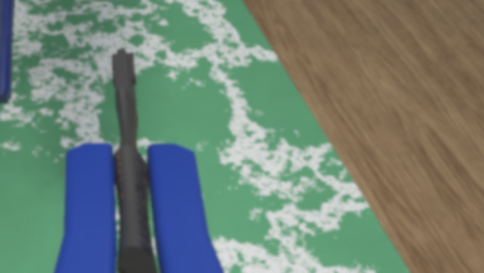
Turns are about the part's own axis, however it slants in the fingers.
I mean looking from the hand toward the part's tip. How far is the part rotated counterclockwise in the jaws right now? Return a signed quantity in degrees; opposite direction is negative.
13.6
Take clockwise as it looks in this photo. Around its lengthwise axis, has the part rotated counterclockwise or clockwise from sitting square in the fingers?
counterclockwise
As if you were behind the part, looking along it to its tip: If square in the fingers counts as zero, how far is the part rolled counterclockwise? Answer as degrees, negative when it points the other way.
13.6
